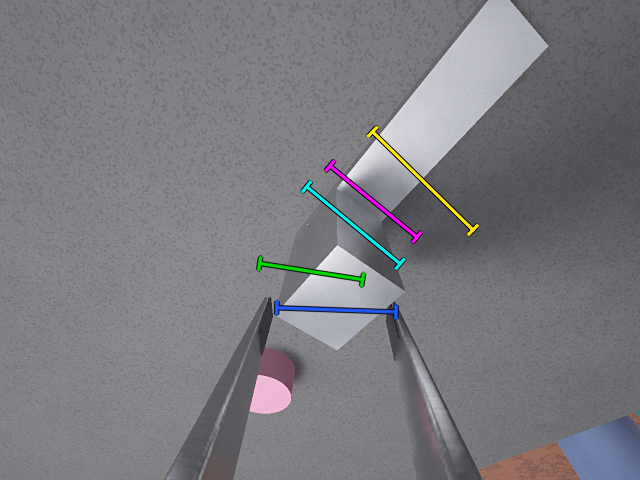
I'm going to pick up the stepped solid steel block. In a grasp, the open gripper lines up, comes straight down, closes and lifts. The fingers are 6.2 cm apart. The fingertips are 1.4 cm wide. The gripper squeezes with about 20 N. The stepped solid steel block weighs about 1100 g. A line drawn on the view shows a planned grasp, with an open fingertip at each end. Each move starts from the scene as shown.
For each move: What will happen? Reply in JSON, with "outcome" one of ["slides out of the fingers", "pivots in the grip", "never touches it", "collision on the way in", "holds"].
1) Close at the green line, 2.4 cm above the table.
{"outcome": "slides out of the fingers"}
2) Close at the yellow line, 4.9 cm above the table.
{"outcome": "never touches it"}
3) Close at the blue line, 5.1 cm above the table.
{"outcome": "slides out of the fingers"}
